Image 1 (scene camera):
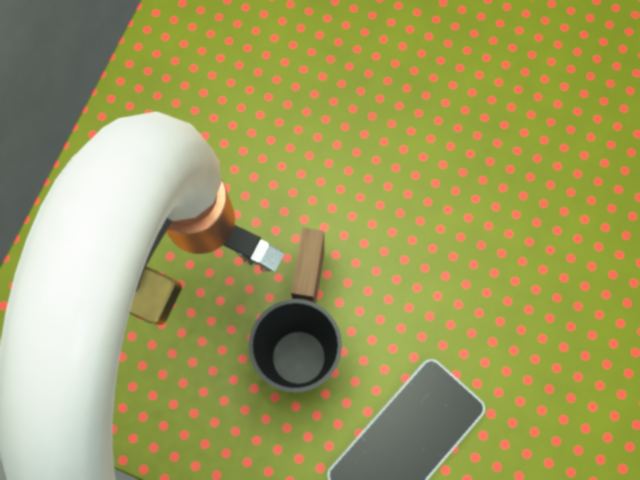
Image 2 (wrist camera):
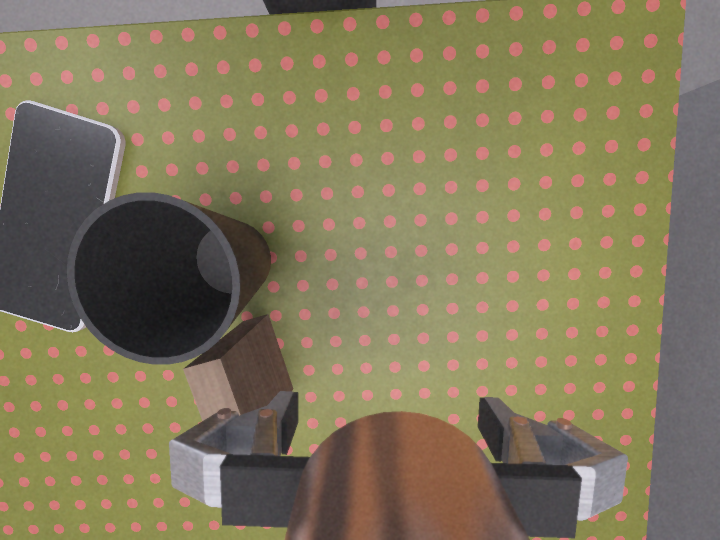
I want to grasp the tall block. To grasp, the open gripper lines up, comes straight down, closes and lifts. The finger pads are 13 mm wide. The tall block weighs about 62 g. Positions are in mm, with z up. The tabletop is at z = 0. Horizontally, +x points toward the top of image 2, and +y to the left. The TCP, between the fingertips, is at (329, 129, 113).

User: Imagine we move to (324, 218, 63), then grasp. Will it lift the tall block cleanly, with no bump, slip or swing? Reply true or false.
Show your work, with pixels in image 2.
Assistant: Open fingertips: (161, 366) and (292, 369)
Their height above the table: 63 mm
Way in: clear.
The fingers overlap it by 22 mm from their tips.
Width at the pads: 24 mm
Once gripped, the pads press on it head-on.
Weight: about 62 g
Center of mass: (249, 380), 19 mm horizontally from the middle of where it's gripped
The pads can hold that.
Answer: true

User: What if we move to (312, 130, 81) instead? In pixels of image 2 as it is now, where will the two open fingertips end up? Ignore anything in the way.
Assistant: (310, 403) and (456, 408)

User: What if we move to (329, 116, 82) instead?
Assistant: (336, 374) and (485, 378)
